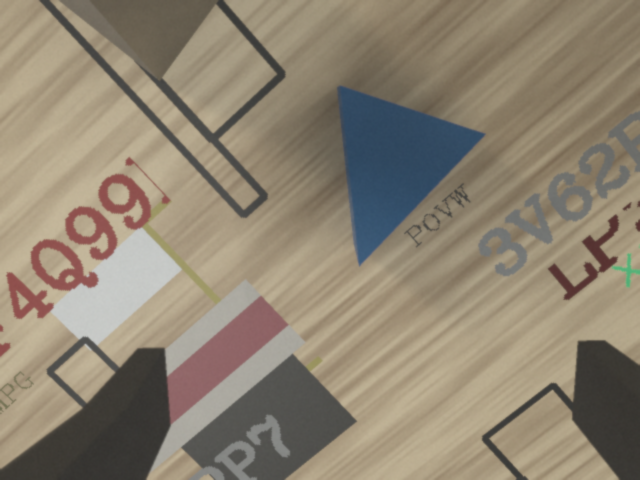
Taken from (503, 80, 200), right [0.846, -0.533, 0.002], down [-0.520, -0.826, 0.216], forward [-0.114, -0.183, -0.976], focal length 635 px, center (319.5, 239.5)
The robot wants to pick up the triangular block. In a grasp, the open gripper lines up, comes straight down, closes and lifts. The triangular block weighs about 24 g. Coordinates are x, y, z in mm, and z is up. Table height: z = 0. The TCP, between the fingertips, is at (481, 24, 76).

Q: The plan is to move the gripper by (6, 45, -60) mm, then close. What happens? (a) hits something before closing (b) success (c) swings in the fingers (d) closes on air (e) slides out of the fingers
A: a

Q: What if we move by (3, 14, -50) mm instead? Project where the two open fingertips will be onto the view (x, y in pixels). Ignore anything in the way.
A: (190, 266) and (493, 261)

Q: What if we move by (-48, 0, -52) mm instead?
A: (78, 389) and (365, 384)

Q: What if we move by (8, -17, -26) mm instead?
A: (255, 380) and (592, 374)
